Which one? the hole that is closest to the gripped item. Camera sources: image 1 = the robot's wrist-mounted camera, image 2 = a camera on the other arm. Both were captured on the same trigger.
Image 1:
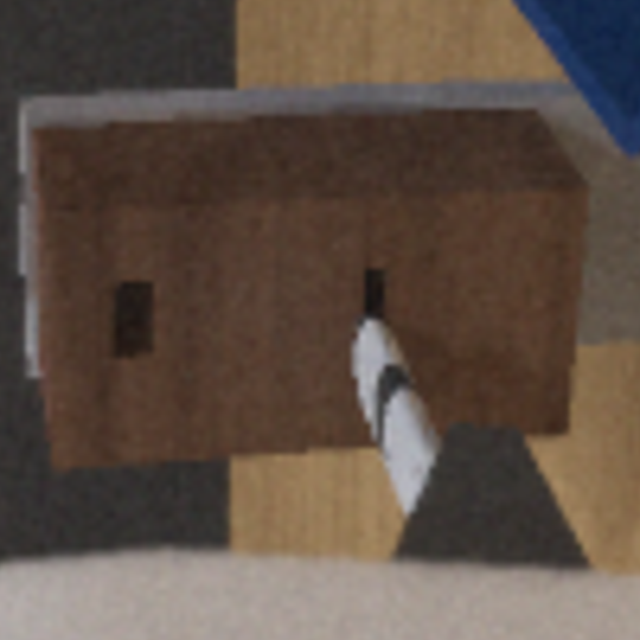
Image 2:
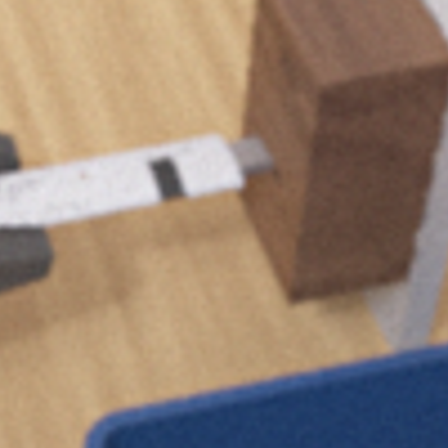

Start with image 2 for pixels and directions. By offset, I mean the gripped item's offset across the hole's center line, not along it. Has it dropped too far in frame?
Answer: No
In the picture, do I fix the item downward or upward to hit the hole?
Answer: Fix it downward in the picture.
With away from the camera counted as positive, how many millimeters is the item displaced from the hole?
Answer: 2.2 mm
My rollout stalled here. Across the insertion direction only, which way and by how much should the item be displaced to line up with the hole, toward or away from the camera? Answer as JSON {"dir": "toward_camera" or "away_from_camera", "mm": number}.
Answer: {"dir": "toward_camera", "mm": 2.2}
